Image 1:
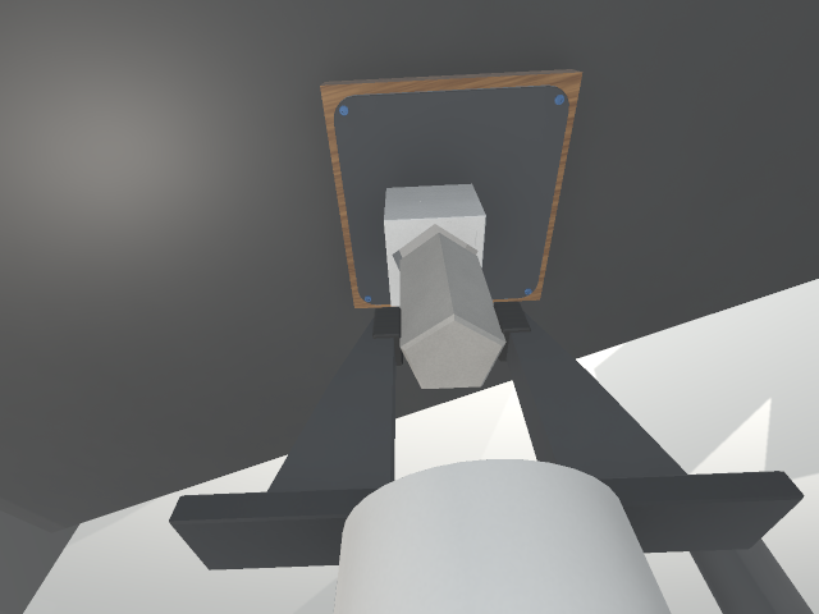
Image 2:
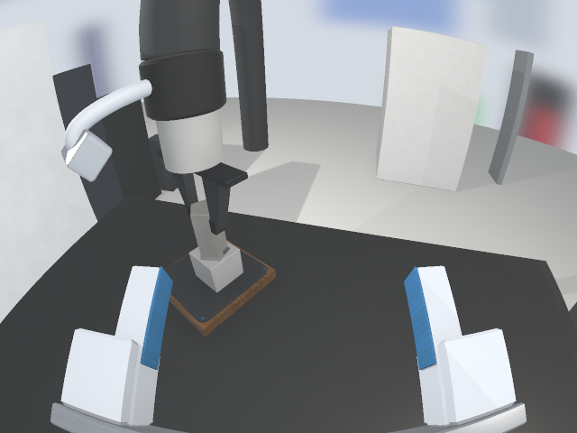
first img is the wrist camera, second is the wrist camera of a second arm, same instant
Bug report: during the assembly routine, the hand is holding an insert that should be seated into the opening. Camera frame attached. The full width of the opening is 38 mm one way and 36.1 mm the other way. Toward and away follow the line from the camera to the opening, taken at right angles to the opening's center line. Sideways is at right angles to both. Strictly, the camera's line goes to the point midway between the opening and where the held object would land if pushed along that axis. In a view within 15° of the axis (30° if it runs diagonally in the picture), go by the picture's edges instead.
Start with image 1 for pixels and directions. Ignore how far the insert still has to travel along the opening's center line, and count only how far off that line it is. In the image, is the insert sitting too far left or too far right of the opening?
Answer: Right
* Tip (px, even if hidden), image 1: (438, 267)
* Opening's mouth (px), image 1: (435, 264)
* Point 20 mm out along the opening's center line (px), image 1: (438, 289)
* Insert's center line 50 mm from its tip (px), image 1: (450, 341)
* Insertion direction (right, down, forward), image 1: [-0.02, -0.59, 0.81]
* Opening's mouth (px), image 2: (213, 250)
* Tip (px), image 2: (213, 248)
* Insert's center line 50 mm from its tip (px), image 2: (204, 214)
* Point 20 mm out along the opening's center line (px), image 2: (210, 237)
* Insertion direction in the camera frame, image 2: [0.01, 0.81, 0.58]
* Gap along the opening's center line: 2 mm
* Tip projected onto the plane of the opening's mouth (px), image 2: (213, 250)
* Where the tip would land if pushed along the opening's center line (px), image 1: (438, 265)
